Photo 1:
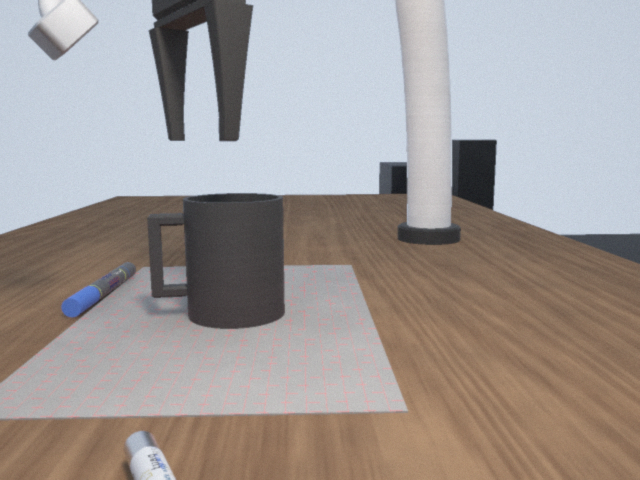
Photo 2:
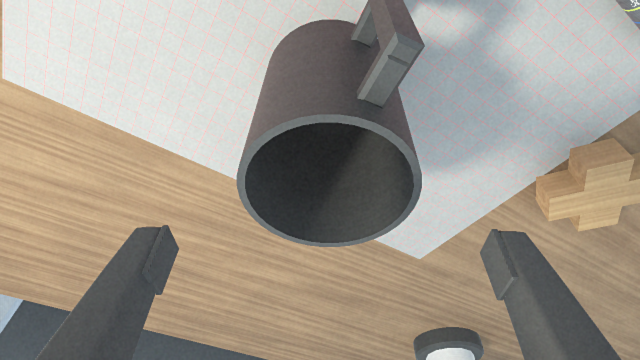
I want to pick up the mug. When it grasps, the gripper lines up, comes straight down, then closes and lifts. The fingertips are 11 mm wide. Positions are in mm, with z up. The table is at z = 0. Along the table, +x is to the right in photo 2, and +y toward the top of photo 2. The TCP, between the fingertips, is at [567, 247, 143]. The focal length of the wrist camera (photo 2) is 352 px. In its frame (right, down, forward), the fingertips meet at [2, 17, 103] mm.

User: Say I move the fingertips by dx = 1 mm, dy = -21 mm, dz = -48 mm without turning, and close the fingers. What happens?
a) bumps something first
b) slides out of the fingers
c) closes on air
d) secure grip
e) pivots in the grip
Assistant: d

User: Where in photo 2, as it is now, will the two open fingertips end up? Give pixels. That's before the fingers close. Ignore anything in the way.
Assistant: [227, 177] and [436, 179]

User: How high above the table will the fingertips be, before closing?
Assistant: 95 mm
